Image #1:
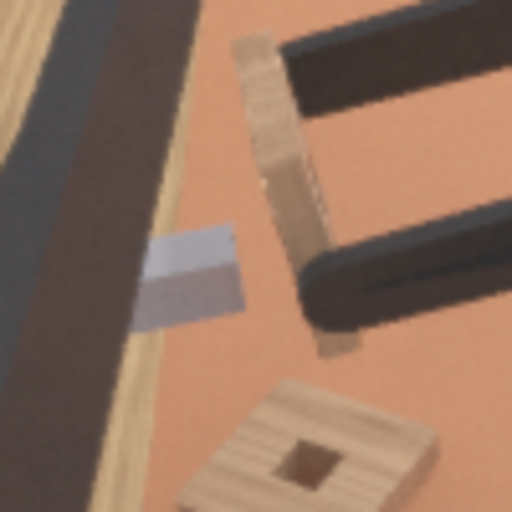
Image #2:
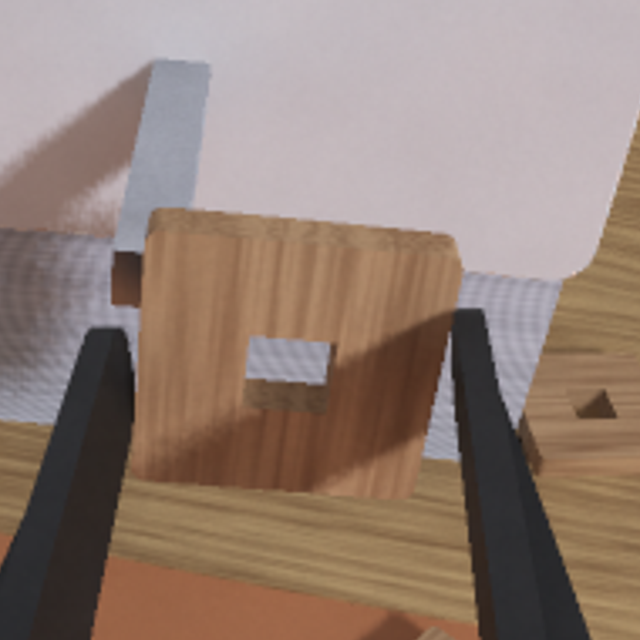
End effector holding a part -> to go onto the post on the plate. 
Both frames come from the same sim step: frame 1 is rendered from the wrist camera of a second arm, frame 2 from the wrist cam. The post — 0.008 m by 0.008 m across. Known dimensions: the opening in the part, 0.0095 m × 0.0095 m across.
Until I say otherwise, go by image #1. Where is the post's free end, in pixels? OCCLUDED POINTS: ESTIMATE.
[239, 266]
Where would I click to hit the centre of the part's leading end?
[275, 197]
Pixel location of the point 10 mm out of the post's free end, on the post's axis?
[317, 251]
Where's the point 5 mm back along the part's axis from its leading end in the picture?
[311, 186]
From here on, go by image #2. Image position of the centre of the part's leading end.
[287, 346]
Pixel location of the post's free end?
[146, 281]
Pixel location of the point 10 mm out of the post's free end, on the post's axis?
[137, 337]
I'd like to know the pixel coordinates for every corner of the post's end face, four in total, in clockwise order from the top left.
[112, 250], [183, 256], [179, 311], [110, 305]
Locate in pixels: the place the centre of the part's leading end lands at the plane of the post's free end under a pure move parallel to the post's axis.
[288, 313]
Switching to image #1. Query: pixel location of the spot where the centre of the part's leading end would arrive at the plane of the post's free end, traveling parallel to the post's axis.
[231, 206]
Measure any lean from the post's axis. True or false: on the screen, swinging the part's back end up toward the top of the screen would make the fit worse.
True
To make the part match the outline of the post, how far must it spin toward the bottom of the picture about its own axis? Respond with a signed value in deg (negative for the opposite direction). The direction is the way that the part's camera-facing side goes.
0
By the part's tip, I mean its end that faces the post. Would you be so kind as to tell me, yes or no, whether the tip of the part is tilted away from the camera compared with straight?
Yes
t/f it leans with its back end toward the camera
true
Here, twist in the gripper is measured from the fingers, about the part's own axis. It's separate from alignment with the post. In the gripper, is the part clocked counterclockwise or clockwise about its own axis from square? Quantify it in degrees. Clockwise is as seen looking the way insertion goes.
11° clockwise
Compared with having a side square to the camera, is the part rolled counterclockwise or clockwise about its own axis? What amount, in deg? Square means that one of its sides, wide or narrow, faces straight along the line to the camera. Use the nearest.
36° counterclockwise
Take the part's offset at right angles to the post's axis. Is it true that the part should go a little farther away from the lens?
No
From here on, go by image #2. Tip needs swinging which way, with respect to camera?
Toward the camera.
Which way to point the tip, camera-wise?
Toward the camera.
